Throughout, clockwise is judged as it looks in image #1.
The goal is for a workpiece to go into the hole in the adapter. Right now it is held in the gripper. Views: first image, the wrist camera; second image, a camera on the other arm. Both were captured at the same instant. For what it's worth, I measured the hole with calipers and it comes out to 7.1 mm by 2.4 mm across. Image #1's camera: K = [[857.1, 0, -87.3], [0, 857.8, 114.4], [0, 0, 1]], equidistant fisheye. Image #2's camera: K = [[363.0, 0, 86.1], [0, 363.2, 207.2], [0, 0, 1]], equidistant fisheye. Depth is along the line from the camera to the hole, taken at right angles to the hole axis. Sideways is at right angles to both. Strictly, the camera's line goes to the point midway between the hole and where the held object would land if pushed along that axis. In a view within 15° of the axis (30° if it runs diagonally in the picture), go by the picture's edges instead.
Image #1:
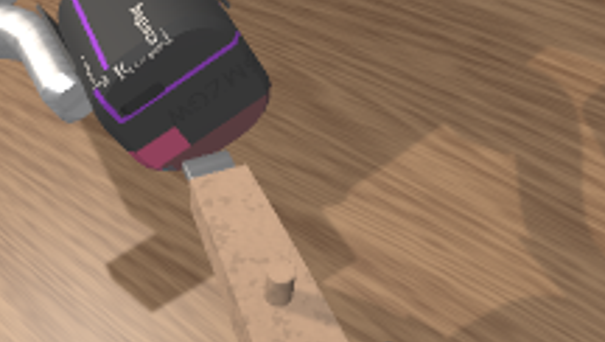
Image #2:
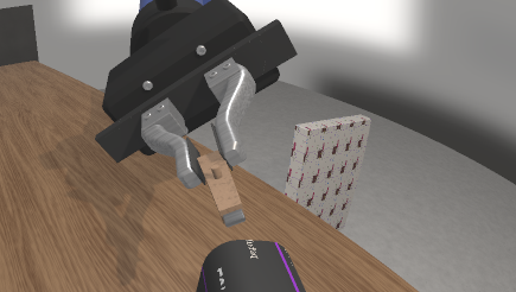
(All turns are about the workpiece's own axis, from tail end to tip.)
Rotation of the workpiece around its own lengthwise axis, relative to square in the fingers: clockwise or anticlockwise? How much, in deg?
anticlockwise, 12°
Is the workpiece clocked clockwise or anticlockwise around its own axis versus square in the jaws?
anticlockwise
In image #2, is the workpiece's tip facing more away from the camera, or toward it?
toward
